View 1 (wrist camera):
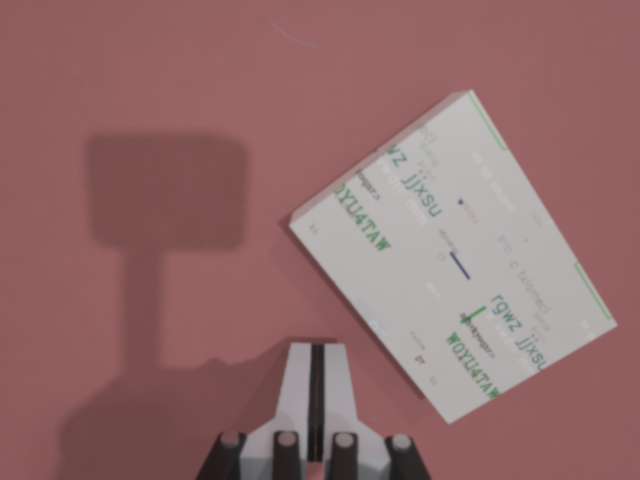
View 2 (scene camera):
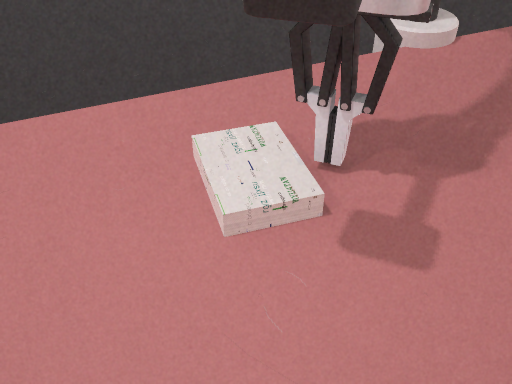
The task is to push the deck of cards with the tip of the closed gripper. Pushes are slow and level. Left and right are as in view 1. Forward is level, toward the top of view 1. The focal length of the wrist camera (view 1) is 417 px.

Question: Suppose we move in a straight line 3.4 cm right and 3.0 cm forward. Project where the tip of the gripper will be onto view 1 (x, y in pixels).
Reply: (412, 288)

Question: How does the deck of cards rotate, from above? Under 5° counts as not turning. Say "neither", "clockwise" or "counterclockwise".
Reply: neither
